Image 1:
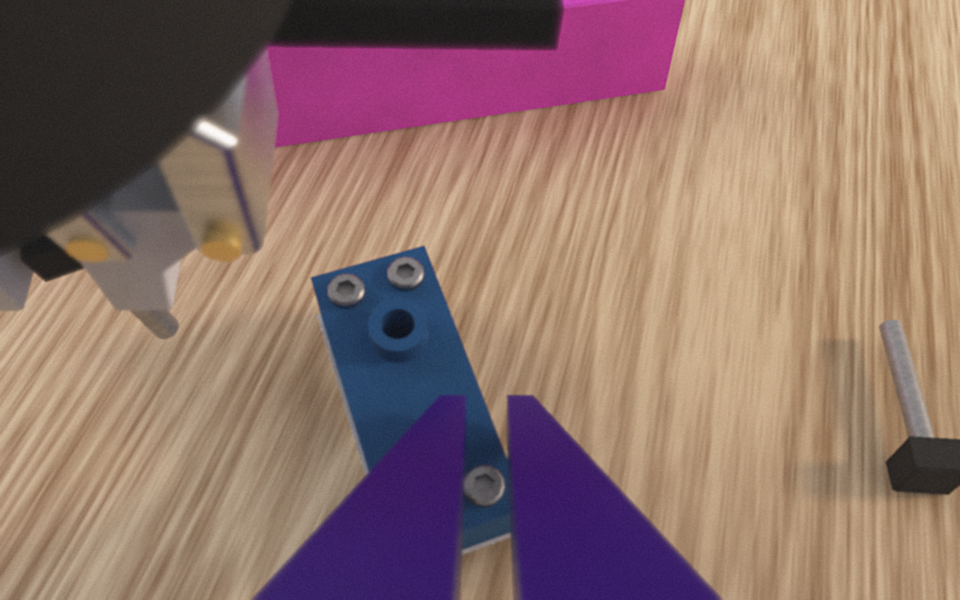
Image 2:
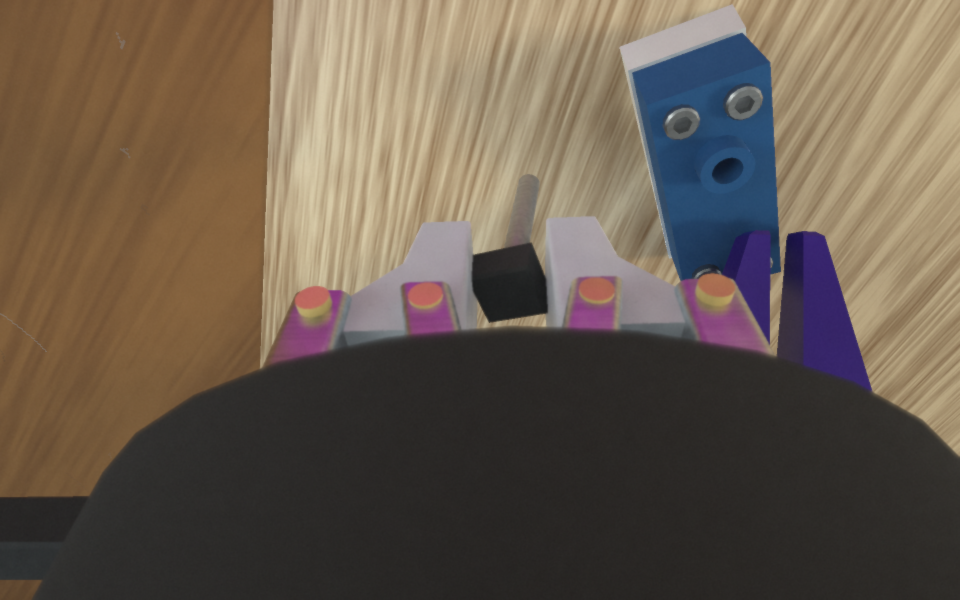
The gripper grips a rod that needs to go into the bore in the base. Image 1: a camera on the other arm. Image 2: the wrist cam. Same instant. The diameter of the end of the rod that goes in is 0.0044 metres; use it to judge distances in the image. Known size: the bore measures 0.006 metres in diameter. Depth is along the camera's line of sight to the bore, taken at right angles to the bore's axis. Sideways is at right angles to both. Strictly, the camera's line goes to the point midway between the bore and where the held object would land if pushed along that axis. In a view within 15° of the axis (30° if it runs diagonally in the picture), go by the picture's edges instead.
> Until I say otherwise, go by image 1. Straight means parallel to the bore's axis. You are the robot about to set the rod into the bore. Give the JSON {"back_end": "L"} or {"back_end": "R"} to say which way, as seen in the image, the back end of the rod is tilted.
{"back_end": "L"}
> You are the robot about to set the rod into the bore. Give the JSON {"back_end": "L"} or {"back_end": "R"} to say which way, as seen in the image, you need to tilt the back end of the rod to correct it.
{"back_end": "R"}
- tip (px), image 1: (166, 327)
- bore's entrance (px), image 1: (397, 324)
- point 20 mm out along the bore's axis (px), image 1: (392, 265)
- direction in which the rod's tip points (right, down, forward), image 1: [0.10, 0.47, 0.88]
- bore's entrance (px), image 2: (727, 171)
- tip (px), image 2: (529, 183)
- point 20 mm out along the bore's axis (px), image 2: (762, 230)
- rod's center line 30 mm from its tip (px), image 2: (510, 279)
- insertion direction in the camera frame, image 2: [0.02, -0.68, 0.73]
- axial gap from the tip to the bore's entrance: 0.5 mm
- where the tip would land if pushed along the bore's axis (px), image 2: (528, 182)
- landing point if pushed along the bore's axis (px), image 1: (167, 329)
